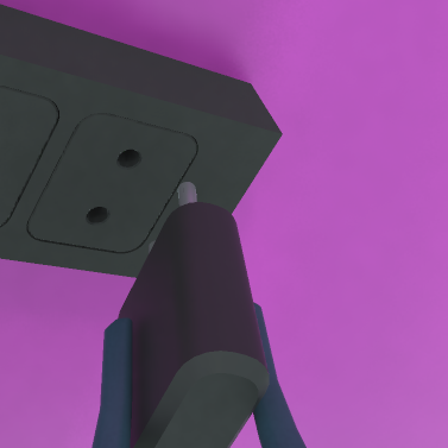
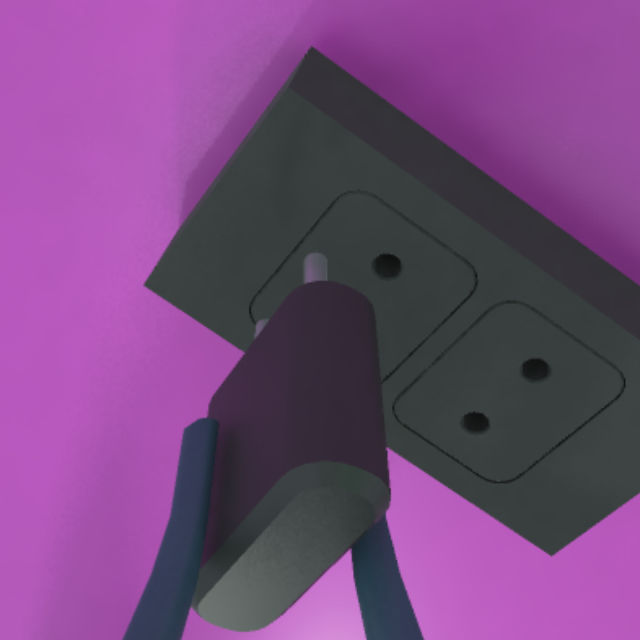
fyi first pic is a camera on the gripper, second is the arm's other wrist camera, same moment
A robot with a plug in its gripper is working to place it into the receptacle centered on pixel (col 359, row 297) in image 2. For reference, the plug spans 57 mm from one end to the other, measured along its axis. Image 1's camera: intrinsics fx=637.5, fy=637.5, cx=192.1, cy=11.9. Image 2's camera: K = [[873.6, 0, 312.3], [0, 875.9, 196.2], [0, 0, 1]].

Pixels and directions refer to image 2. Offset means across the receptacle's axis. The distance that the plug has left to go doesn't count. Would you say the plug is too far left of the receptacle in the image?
Yes
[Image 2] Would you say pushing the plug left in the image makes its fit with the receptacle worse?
Yes
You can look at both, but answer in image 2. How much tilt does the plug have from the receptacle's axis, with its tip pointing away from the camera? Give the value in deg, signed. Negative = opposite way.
-4
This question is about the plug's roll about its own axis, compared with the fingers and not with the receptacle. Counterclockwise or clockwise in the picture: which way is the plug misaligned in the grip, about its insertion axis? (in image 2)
clockwise
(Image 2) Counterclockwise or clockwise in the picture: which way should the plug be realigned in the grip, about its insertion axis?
counterclockwise
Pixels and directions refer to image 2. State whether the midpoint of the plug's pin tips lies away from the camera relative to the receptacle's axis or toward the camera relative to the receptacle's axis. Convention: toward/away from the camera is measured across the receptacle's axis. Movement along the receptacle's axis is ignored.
Toward
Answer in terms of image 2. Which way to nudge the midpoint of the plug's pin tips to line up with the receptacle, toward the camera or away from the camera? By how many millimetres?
2.8 mm away
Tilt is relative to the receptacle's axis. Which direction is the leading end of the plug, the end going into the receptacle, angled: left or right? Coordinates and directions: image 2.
left
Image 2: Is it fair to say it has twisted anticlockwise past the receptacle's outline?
Yes
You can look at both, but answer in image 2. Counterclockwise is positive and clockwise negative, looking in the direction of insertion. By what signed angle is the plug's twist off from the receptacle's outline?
+4°
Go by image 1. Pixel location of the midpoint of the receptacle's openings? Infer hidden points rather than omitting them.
(113,188)
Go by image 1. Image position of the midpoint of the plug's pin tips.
(171,217)
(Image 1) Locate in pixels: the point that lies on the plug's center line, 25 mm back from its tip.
(177,296)
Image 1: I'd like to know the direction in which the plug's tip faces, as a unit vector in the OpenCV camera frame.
[-0.08, -0.38, 0.92]
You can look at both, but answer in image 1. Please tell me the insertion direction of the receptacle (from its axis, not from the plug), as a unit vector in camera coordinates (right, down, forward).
[-0.27, -0.45, 0.85]
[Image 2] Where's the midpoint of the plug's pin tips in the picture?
(290,293)
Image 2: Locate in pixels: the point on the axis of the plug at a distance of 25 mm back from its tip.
(287,390)
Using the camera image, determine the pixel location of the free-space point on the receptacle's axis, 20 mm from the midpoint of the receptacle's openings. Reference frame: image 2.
(345,358)
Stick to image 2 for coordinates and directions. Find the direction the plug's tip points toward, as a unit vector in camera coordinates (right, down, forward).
[0.00, -0.56, 0.83]
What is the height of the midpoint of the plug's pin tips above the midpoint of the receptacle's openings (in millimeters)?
9.4
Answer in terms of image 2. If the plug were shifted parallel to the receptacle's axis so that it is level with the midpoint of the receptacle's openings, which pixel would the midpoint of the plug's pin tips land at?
(299,267)
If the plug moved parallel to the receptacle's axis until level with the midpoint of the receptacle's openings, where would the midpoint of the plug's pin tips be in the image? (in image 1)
(162,191)
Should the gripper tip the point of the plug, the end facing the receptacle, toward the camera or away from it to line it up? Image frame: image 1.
Toward the camera
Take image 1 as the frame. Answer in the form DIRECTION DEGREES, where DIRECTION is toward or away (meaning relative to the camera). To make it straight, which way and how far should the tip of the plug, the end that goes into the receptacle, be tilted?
toward 7
